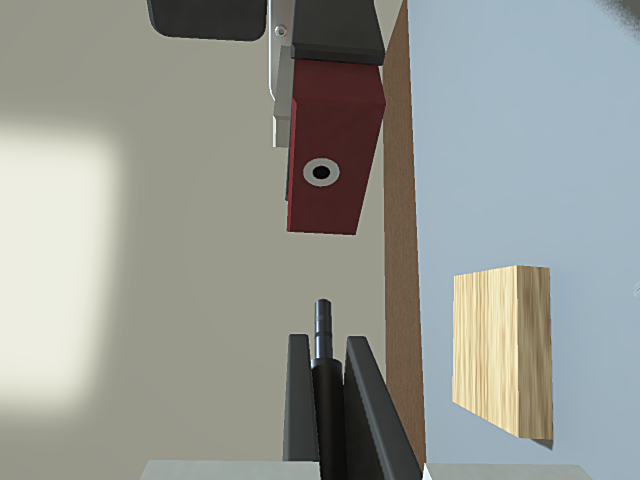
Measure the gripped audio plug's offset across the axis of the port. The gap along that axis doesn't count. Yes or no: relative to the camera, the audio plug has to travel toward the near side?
Yes

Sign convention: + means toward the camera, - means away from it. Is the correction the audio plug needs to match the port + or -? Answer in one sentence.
The correction is +.
